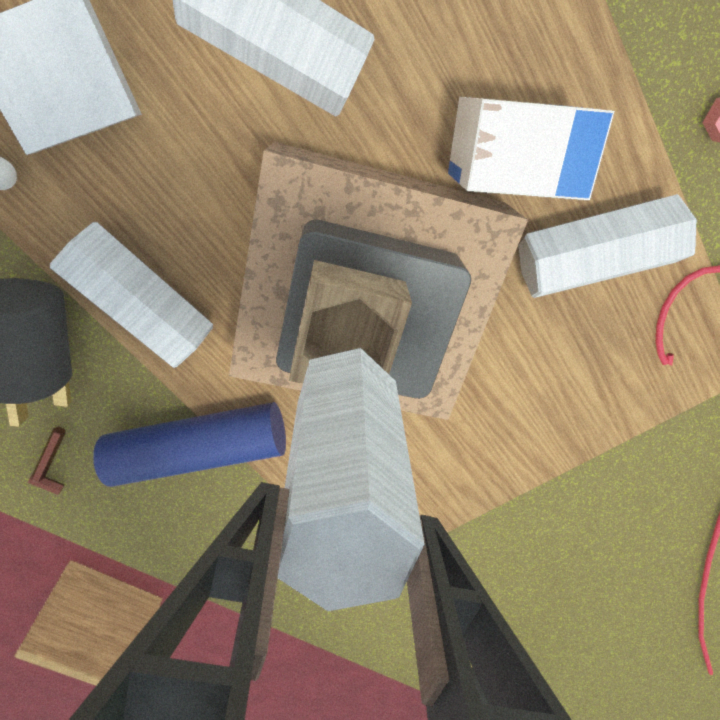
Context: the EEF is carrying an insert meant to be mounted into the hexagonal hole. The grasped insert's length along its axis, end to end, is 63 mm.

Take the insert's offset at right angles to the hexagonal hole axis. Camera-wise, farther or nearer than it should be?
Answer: Farther
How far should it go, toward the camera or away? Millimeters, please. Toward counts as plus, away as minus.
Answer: +3.0 mm
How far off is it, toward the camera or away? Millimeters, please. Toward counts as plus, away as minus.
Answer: -3.0 mm
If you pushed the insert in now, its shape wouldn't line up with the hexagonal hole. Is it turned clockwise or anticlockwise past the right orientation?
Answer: It's turned clockwise past it.
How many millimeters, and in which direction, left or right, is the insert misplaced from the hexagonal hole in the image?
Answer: 0.7 mm, left
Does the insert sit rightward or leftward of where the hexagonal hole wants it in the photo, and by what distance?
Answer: Leftward, 0.7 mm
